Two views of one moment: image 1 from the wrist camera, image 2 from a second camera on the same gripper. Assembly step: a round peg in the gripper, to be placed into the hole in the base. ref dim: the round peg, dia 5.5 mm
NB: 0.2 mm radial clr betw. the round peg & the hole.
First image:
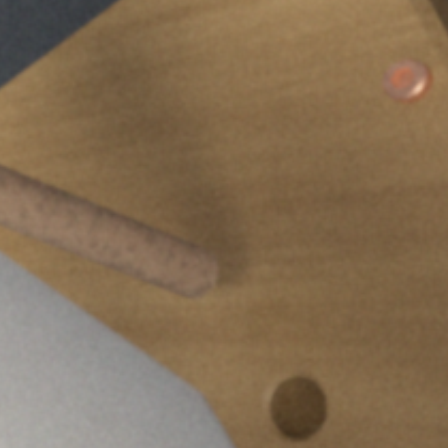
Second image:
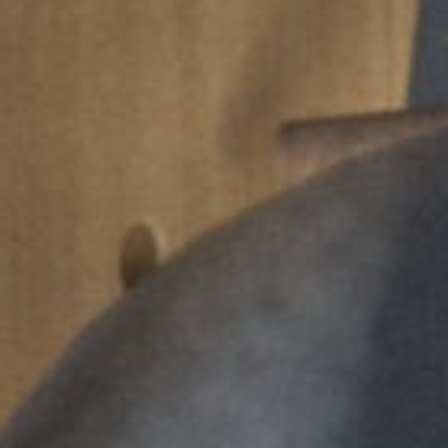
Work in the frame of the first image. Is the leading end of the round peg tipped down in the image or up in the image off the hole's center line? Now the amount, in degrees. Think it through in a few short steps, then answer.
Leading end at (196, 273)
20 mm back along its center line: (48, 214)
If it were straight, that would be at (53, 208)
The difference has a component of 7.3 px down in the image
At about 10.13 px/mm, that's 7.3 / 10.13 = 0.7 mm
Its tail end leans asin(0.7 / 20) = 2° that way, so its leading end points up in the image
So: up, 2°
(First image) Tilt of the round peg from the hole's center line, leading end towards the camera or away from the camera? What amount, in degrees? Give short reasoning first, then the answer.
If it were straight, the round peg would be seen about 43° from end-on
It's seen about 44° from end-on
Its tail end leans 44 - 43 = 1° away from the camera, so its leading end points towards the camera
So: towards, 1°
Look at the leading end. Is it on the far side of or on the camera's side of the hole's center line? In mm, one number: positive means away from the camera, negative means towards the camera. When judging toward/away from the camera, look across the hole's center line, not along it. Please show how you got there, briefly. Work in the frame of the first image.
The first image: leading end at (196, 273), hole at (294, 405)
The second image: leading end at (290, 152), hole at (144, 260)
Let g be the gap along the axis, d the offset away from the first image's camera, and s the offset downward in the first image
s ≈ -8.3 mm
In the first image it looks 11.9 mm out along the axis: 0.61 g + 0.79 d + 0.04 s = 11.9
In the second image it looks 10.7 mm out along the axis: 0.87 g + 0.12 d - 0.47 s = 10.7
Solving: g = 6.4 mm, d = 10.6 mm
So: 10.6
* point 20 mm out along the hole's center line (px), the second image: (398, 243)
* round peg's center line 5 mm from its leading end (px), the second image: (347, 146)
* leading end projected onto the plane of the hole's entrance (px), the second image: (217, 157)
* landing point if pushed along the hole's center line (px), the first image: (237, 291)
